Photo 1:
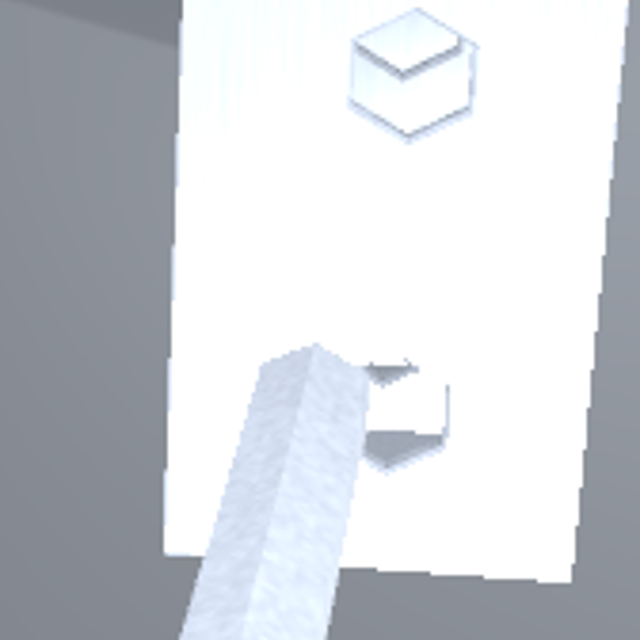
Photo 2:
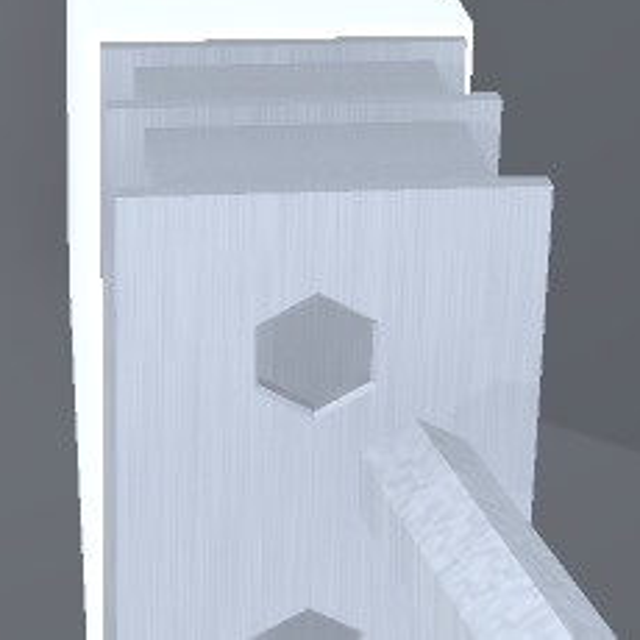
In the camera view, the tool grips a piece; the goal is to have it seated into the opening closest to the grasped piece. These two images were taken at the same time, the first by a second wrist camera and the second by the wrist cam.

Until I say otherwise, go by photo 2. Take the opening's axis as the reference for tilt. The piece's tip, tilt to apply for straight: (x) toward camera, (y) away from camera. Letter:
x
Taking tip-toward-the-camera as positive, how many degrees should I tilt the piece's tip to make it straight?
5 degrees
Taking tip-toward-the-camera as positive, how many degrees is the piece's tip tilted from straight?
-5 degrees
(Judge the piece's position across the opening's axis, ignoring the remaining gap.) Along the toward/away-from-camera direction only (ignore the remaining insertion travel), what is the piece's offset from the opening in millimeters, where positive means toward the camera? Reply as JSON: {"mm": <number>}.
{"mm": -7.8}
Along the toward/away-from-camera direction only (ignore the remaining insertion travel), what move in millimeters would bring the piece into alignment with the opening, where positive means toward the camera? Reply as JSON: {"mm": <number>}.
{"mm": 7.8}
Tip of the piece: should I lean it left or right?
Right.
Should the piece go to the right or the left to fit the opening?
It should go to the left.
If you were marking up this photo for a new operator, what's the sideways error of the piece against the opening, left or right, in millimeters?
Right, 4.8 mm
